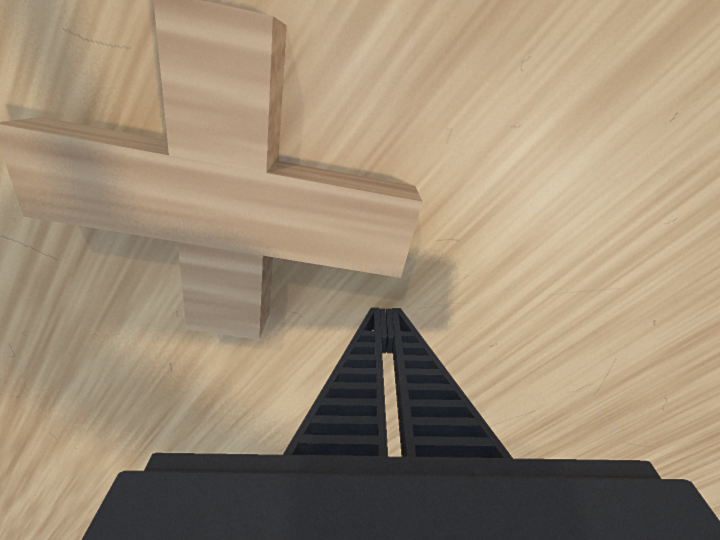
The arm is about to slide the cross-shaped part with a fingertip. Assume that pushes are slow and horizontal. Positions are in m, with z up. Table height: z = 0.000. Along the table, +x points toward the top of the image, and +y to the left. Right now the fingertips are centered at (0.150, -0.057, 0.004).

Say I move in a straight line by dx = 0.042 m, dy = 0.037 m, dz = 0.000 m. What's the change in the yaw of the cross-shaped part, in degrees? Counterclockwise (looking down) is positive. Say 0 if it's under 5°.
8
